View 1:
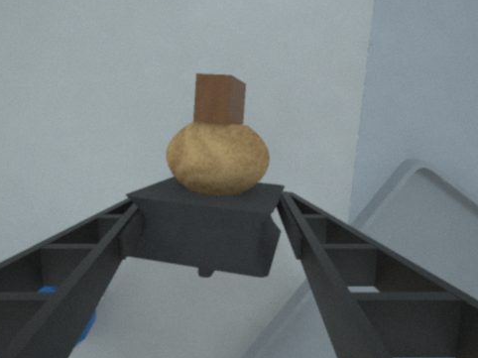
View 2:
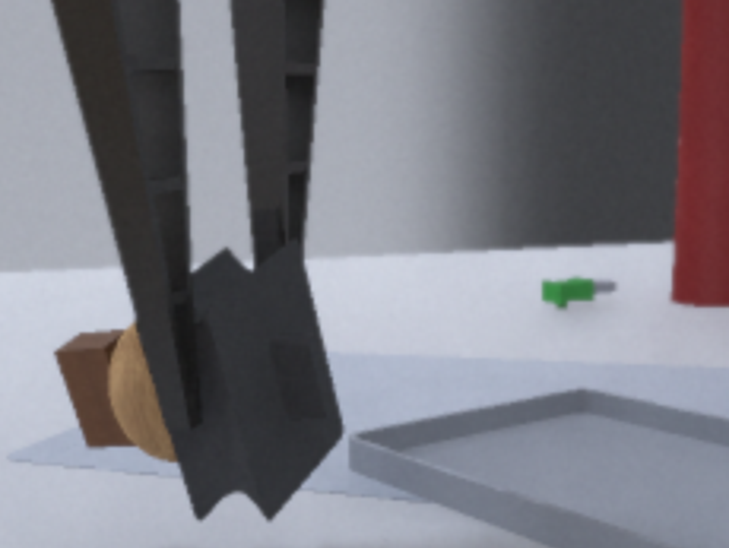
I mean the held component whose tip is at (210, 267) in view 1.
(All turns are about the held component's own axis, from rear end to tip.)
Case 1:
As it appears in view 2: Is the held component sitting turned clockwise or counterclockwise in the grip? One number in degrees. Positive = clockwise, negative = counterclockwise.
-12.7
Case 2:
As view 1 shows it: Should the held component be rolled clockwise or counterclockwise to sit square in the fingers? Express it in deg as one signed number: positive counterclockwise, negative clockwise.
+12.7
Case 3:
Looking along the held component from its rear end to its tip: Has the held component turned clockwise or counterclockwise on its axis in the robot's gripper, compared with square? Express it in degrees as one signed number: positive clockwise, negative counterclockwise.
+12.7
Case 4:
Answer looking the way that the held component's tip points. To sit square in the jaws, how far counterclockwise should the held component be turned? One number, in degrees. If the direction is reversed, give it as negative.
+12.7
